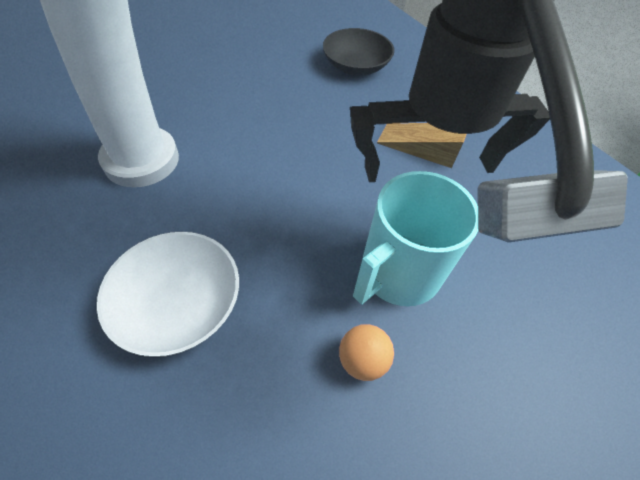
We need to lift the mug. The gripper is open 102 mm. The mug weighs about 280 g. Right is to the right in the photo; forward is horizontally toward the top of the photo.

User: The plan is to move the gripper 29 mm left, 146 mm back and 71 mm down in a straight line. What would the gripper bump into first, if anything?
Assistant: The mug
